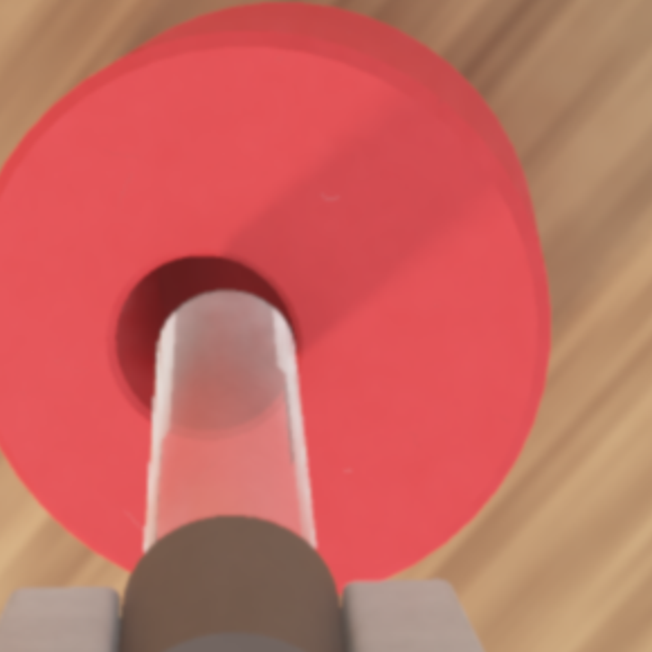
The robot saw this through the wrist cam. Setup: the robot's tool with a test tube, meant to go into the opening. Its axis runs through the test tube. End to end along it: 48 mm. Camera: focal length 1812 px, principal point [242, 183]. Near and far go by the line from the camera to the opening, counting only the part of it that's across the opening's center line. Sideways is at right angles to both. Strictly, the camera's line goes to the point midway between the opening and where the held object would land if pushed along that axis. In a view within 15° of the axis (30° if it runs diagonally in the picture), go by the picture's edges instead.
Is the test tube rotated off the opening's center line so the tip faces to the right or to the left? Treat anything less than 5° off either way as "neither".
Left
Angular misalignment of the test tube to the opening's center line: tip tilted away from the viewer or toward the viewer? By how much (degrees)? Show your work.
Tip at [226, 349]
30 mm back along its center line: [230, 553]
If it were straight, that would be at [161, 486]
The difference has a component of 32.5 px away from the viewer
At about 15.9 px/mm, that's 32.5 / 15.9 = 2.0 mm
Its rear end leans asin(2.0 / 30) = 4° that way, so its tip points toward the viewer
=> Toward, 4°
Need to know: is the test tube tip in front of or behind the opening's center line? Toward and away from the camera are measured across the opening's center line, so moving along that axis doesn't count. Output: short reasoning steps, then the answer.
Tip at [226, 349], opening at [203, 345]
Gap along the axis ≈ 3.5 mm
Pushed straight in, it lands at [231, 337]
Its miss has a component of 20.1 px toward the viewer
Scale that way ≈ 12.46 px/mm
Offset = 20.1 / 12.46 = 1.6 mm
=> In front
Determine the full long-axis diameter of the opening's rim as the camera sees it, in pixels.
183 px
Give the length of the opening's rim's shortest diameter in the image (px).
174 px
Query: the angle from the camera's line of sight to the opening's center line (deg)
17°
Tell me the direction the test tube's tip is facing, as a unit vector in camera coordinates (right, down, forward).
[-0.02, -0.32, 0.95]
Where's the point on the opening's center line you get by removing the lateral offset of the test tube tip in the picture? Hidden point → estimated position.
[197, 357]
